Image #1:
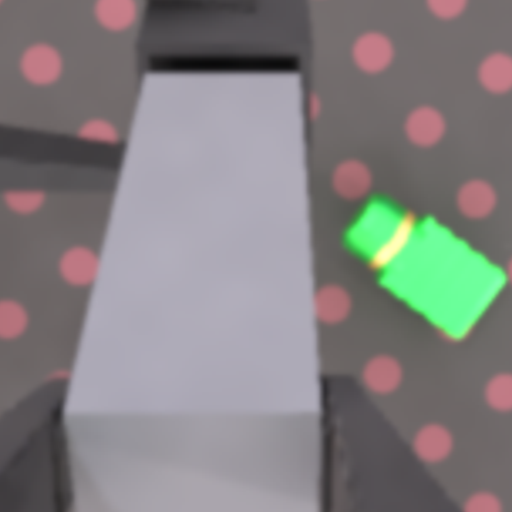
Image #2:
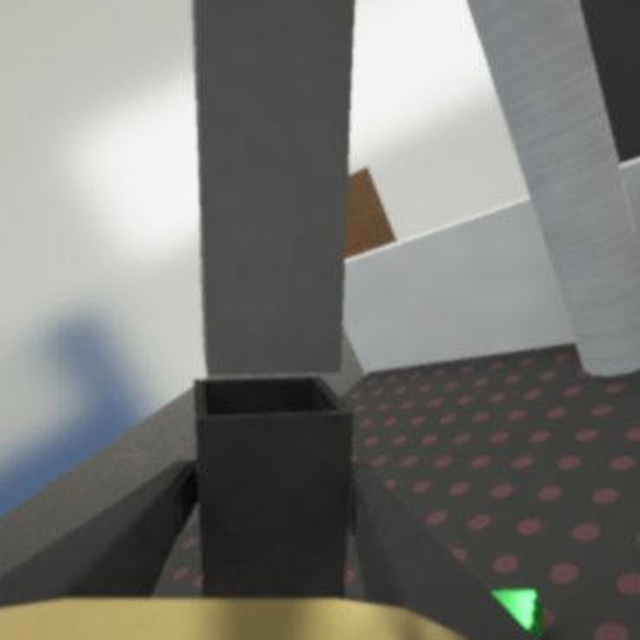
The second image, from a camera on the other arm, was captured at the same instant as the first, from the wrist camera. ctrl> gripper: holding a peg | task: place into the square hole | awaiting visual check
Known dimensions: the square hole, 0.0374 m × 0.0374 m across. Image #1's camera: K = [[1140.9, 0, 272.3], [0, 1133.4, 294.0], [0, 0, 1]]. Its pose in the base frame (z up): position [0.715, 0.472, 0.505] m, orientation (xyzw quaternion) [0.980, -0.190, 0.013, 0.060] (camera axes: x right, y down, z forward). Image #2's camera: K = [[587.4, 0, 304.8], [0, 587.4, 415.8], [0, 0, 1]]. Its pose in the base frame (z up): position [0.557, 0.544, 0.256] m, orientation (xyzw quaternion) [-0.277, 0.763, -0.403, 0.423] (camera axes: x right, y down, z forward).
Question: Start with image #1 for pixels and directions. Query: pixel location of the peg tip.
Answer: (224, 143)
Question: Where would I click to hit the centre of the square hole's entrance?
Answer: (225, 125)
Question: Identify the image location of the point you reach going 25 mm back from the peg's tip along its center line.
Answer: (220, 190)
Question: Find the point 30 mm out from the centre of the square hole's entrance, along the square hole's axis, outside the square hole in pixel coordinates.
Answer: (222, 177)
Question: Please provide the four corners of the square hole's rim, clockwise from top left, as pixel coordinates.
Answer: (148, 55), (299, 55), (298, 189), (157, 189)
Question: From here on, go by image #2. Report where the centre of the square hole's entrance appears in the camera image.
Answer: (266, 394)
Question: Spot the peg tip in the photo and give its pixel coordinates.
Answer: (266, 359)
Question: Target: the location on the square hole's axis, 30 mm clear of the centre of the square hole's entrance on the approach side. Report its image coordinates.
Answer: (266, 296)
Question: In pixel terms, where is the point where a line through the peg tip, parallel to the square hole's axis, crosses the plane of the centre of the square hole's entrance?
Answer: (266, 395)
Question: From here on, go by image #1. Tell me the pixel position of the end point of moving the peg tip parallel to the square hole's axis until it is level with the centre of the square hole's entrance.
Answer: (225, 125)
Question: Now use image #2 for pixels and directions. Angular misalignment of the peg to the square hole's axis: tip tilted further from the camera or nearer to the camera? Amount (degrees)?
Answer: 0°
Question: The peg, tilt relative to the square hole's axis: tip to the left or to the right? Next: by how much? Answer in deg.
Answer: 0°
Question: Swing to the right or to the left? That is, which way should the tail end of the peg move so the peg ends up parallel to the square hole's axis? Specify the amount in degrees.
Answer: 0°
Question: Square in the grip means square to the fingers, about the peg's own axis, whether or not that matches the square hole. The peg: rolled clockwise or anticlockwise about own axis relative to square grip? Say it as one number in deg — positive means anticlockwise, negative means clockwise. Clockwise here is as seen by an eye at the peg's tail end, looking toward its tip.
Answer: 0
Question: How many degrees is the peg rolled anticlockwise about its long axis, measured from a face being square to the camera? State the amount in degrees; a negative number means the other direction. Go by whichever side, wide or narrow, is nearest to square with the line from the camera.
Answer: 7
